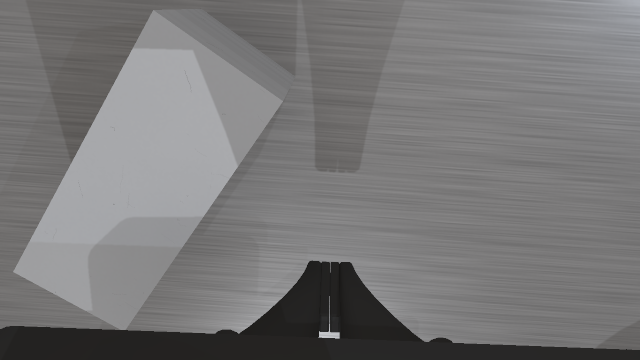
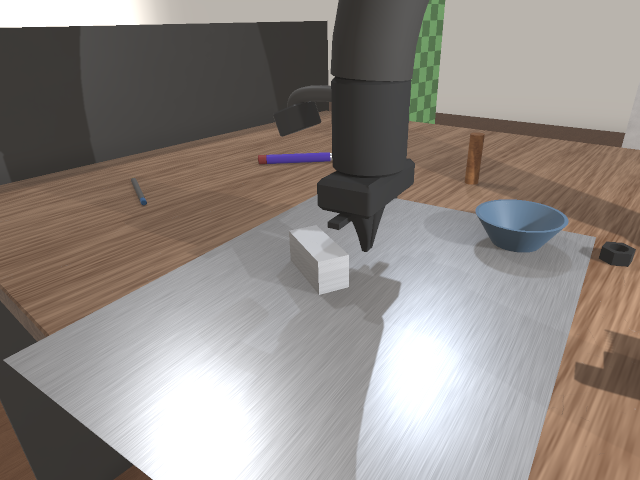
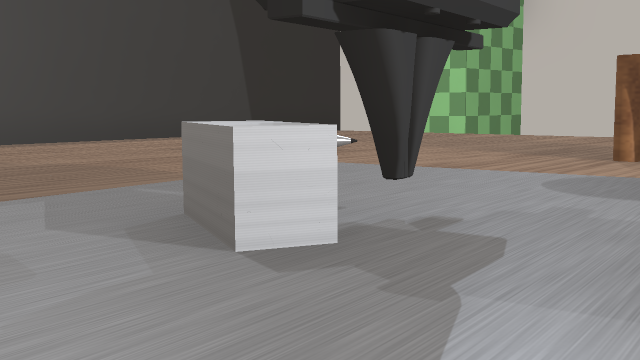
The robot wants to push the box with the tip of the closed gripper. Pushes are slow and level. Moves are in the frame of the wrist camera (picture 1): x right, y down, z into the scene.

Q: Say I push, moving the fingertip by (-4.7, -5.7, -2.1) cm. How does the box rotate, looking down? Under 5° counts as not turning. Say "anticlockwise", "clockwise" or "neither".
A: anticlockwise
